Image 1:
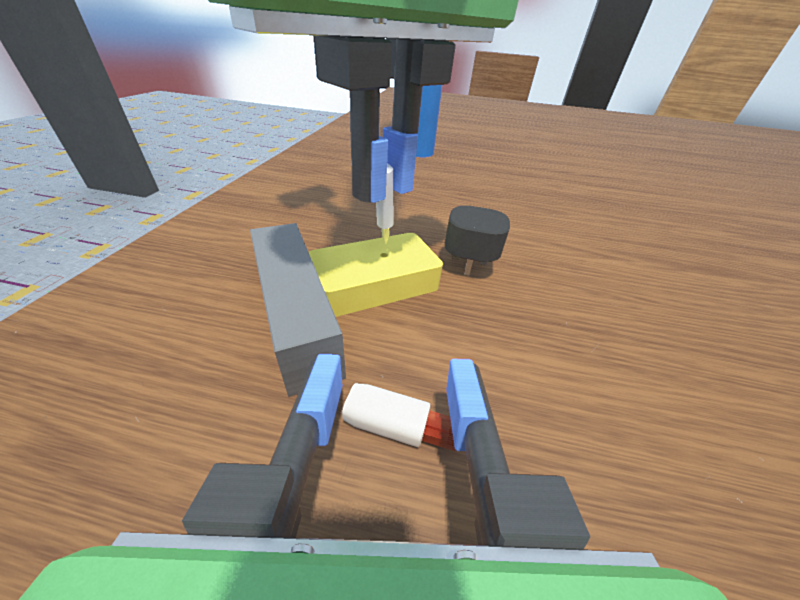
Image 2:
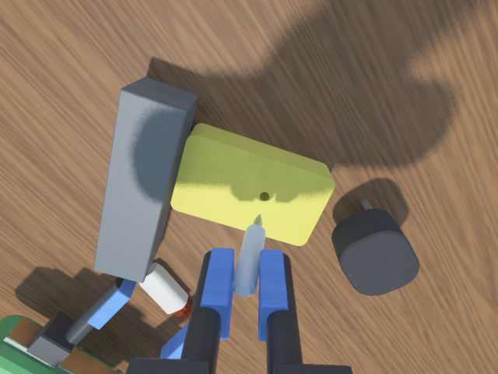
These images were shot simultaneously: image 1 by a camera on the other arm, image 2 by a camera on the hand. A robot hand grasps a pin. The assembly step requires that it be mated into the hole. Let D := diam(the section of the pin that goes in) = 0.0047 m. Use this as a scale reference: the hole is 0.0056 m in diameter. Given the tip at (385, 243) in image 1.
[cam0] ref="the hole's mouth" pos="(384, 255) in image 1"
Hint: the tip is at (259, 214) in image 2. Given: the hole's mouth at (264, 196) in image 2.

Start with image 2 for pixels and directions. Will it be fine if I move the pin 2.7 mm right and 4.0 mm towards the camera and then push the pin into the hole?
No. Tilt the pin's tail end 7° right and 3° towards the camera, pivoting on its tip. Then make that move, and push it straight in.
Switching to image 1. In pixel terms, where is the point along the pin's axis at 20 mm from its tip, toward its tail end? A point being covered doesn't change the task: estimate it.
(385, 217)
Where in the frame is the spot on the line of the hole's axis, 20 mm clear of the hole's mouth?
(385, 229)
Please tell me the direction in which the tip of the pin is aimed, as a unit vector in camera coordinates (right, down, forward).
[-0.01, 0.66, 0.75]
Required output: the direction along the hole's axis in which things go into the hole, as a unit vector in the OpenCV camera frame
[-0.06, 0.75, 0.66]
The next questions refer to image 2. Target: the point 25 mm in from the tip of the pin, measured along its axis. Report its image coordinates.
(252, 245)
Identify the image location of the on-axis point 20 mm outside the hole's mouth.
(265, 216)
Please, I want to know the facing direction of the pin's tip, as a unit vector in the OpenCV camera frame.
[0.15, -0.51, 0.85]
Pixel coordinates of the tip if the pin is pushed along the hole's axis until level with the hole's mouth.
(259, 202)
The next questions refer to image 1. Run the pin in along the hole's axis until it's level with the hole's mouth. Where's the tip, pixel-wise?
(385, 259)
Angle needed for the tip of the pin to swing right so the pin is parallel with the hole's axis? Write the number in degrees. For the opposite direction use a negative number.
-3
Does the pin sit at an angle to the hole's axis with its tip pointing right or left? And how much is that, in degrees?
3° right
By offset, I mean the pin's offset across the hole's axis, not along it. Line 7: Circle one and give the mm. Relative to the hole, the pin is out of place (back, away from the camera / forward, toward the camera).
Forward, toward the camera, 4.7 mm
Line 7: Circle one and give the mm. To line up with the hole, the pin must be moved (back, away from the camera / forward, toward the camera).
Back, away from the camera, 4.7 mm
